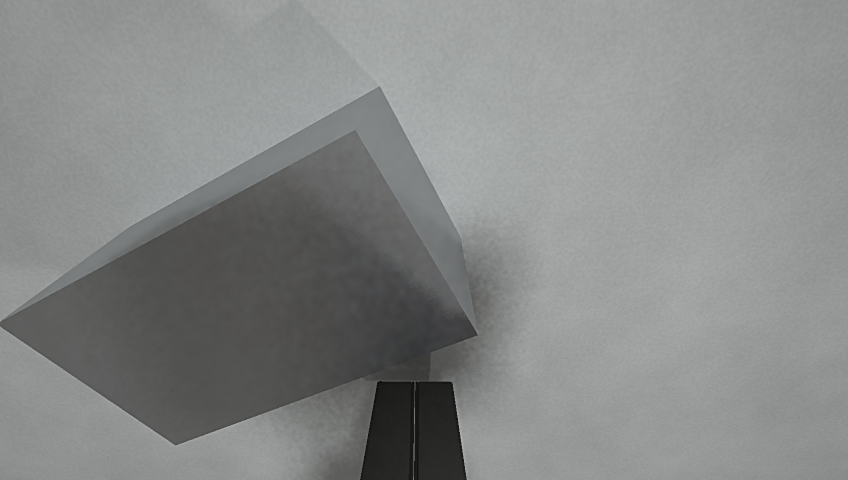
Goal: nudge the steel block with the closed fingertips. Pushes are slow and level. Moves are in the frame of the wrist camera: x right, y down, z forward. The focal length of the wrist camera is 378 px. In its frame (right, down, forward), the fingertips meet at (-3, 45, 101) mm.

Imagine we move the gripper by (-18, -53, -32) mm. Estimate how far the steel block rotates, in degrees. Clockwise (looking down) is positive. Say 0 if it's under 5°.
-46

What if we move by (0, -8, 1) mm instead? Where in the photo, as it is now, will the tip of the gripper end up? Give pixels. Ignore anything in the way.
(413, 374)

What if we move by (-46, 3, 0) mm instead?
(241, 416)
